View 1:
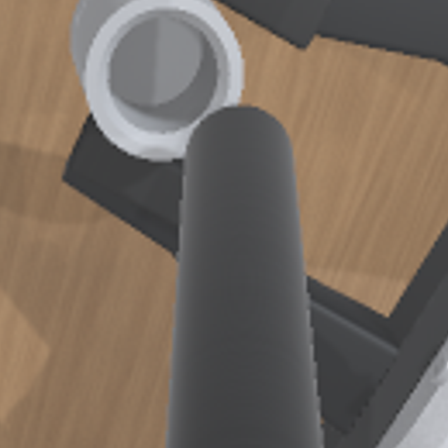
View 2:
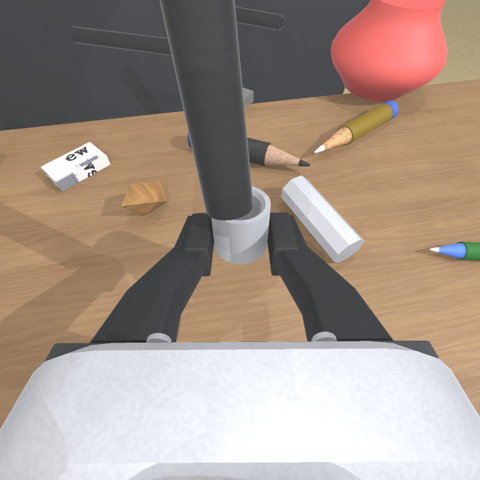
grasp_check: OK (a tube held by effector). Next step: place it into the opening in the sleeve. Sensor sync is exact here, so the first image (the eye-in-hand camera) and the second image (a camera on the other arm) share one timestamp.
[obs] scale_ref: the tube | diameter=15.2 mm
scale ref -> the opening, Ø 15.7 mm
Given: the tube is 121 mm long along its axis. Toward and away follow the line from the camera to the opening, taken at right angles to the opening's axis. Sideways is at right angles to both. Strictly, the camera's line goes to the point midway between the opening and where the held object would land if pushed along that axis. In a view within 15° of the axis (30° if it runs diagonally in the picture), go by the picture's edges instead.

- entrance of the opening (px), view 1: [164, 79]
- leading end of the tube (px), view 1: [238, 160]
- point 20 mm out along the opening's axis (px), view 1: [186, 122]
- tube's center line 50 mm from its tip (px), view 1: [241, 313]
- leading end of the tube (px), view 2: [229, 206]
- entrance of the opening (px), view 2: [240, 202]
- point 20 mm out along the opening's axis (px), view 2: [240, 154]
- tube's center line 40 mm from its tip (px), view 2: [206, 58]
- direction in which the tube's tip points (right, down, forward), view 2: [0.11, 0.77, 0.62]
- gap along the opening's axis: 8.8 mm
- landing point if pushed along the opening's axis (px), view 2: [230, 226]
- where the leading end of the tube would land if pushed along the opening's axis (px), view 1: [227, 141]
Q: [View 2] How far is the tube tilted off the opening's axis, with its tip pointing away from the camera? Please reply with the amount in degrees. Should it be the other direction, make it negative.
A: -9
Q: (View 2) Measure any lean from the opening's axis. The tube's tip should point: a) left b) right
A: a
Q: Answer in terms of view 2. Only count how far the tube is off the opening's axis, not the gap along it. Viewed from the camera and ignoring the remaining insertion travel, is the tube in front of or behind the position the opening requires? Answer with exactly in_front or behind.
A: in_front
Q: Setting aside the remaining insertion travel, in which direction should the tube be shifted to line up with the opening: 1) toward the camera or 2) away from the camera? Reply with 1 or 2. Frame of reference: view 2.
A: 2
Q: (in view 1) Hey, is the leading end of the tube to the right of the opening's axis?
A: yes
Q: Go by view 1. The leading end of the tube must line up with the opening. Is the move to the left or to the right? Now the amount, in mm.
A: left, 3.6 mm
